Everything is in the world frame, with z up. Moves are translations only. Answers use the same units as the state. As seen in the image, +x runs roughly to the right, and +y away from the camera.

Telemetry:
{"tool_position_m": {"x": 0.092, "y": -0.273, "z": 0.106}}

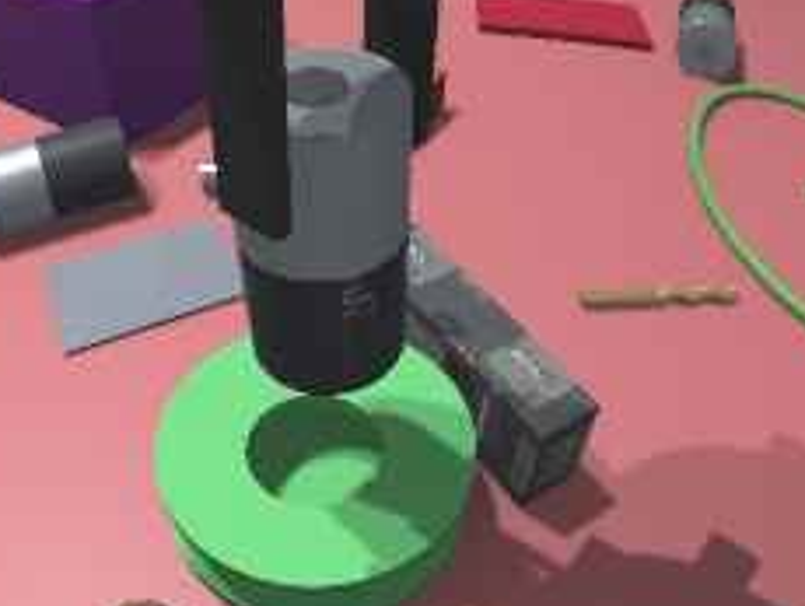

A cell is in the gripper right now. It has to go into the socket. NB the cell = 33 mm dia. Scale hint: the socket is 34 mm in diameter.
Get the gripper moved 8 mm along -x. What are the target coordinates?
{"x": 0.084, "y": -0.273, "z": 0.106}
